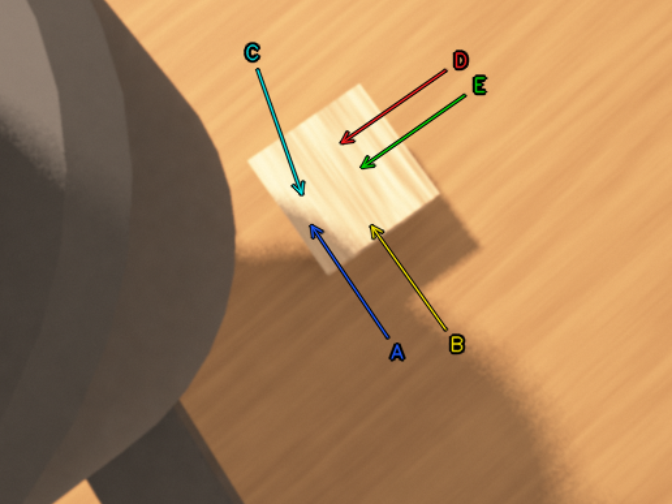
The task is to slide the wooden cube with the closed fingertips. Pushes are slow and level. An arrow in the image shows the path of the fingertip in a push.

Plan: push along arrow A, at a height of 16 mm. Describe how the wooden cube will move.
It slides, and turns clockwise by about 40° (seen from above).

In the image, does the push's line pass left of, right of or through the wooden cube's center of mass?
Left of it

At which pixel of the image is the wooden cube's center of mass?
(342, 186)

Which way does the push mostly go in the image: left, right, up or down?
up
